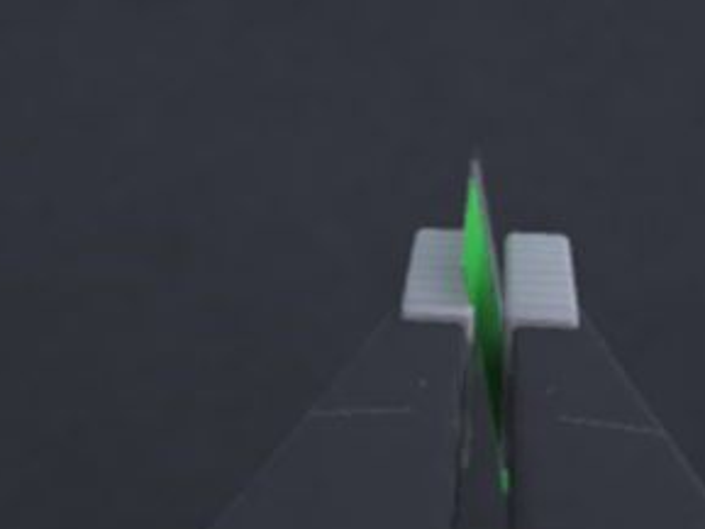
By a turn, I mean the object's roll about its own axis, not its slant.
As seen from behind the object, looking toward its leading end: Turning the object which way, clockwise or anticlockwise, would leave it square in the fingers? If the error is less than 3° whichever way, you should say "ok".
Clockwise
